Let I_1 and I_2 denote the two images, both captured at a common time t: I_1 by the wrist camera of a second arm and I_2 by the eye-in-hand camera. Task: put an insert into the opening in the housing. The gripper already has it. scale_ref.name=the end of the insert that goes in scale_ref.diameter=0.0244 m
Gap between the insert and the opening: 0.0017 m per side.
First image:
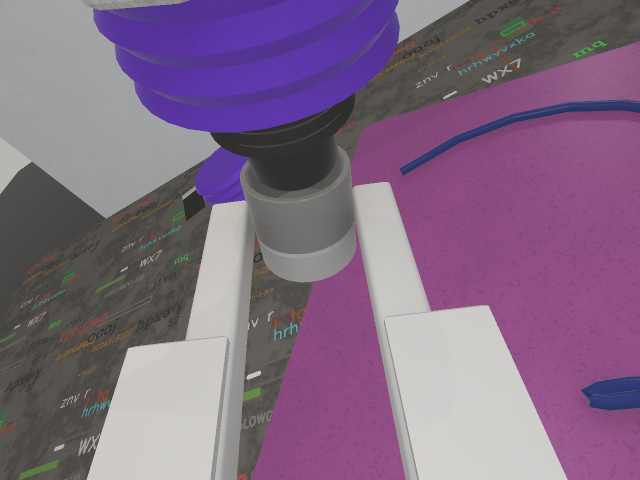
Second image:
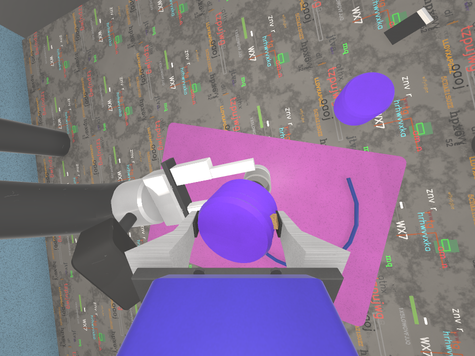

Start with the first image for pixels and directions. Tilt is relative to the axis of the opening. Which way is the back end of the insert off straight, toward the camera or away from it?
Toward the camera, by 11°.
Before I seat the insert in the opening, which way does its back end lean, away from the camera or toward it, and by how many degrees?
Toward the camera, by 11 degrees.
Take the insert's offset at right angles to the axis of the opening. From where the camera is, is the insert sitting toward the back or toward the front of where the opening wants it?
front
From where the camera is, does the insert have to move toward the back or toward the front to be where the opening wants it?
back
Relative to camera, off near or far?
Near
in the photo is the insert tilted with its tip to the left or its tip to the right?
right
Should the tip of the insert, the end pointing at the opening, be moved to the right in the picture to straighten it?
No
